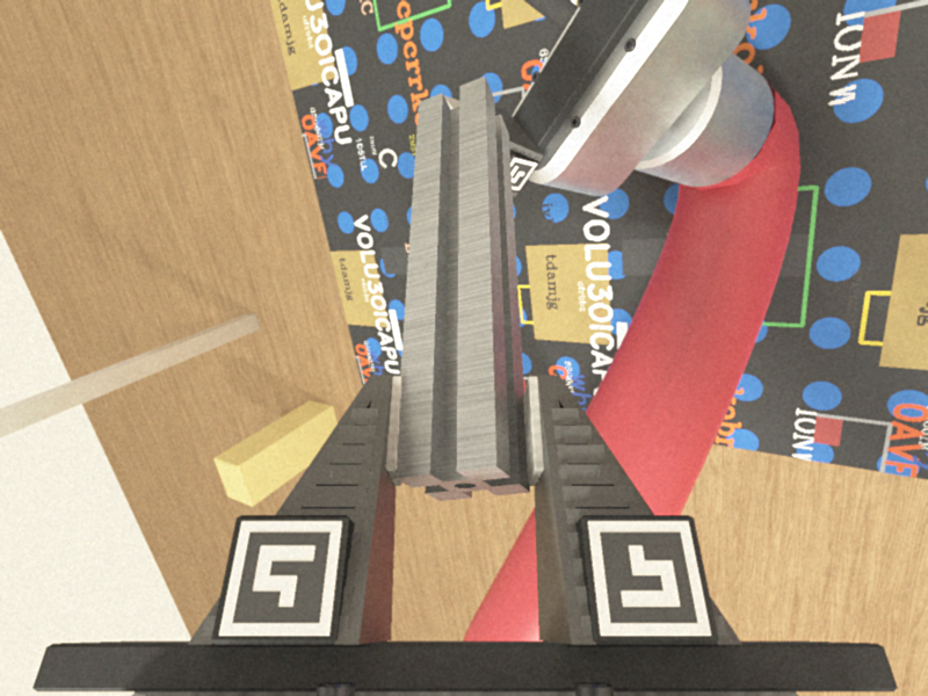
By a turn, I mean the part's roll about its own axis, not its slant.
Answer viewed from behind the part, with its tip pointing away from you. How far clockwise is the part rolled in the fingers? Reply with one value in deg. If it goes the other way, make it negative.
-22.9
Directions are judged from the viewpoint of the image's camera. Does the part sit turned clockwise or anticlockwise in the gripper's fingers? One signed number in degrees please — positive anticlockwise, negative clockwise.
22.9
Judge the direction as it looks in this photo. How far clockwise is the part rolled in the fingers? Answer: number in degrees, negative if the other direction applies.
-22.9
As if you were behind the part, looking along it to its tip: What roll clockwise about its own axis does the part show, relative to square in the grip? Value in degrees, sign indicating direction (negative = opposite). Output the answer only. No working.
-22.9
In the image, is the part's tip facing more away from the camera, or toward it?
away
